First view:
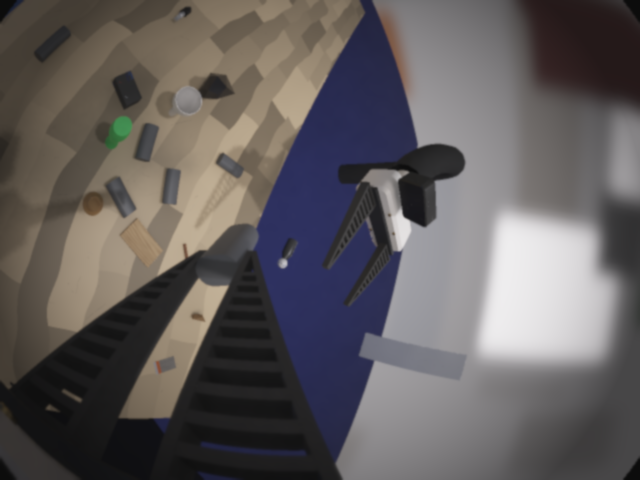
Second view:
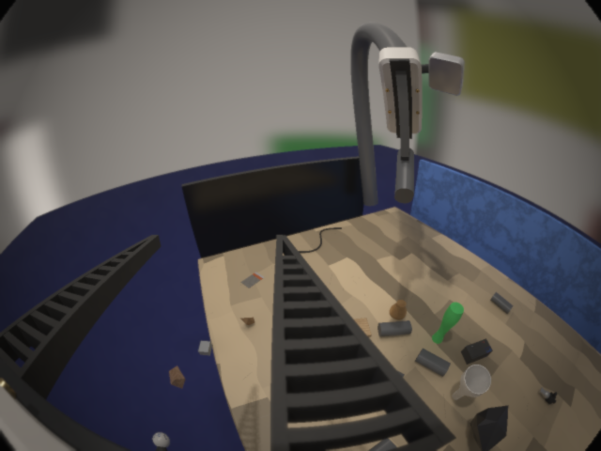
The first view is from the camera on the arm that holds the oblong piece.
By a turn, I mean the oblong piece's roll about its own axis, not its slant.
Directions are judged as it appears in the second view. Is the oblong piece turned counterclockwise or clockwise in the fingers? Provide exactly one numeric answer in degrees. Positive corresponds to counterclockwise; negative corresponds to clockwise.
-7
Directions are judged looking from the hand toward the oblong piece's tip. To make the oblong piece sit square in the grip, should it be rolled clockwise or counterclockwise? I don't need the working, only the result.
Clockwise
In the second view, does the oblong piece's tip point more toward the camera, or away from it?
Toward
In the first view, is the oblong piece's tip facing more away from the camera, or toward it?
Away
